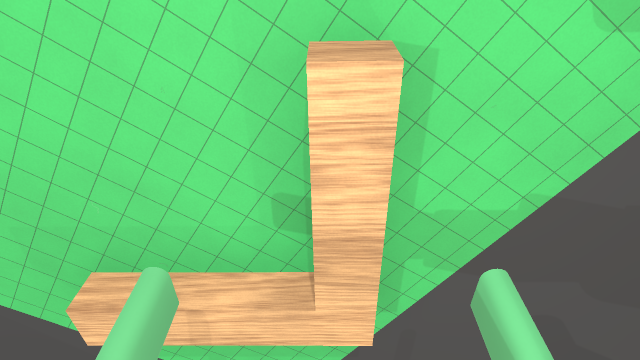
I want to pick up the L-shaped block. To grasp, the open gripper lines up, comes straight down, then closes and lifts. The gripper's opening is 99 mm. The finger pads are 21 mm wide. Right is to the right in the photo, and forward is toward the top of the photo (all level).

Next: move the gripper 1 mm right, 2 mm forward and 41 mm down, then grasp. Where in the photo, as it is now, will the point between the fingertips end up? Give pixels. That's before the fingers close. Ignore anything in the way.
[327, 208]

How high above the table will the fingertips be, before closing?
10 mm

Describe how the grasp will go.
It's held firmly, and lifts cleanly.

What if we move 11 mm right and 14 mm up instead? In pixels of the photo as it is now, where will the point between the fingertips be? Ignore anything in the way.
[360, 329]

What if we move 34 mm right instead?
[427, 291]

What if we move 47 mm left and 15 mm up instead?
[166, 330]
